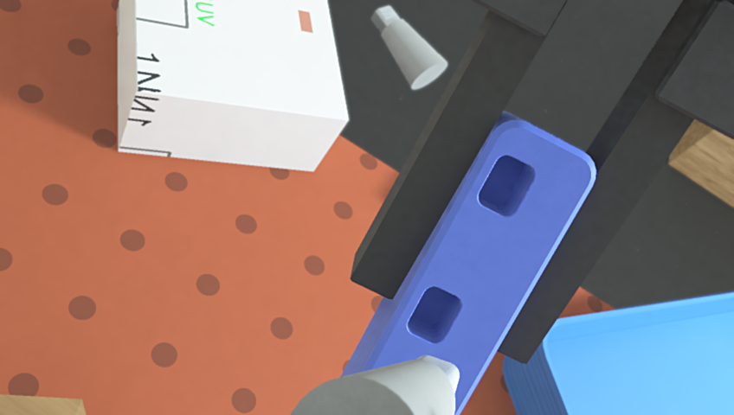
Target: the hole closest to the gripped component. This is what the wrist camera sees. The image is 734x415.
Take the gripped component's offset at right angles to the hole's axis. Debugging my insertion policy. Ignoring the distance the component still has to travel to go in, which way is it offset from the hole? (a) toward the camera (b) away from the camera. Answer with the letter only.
b
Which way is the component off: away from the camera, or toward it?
away
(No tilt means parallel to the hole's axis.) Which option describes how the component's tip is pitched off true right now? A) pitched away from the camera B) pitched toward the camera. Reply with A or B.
A
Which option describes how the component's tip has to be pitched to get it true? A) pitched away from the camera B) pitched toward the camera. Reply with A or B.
B
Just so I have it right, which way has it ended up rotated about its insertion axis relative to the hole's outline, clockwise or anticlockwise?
Anticlockwise
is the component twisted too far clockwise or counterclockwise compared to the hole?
counterclockwise
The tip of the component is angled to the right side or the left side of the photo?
It is angled to the right side.
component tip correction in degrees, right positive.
-16
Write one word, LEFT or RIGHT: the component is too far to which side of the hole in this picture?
LEFT
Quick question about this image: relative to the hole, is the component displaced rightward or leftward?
It's displaced leftward.
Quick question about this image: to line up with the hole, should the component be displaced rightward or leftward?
It should be displaced rightward.
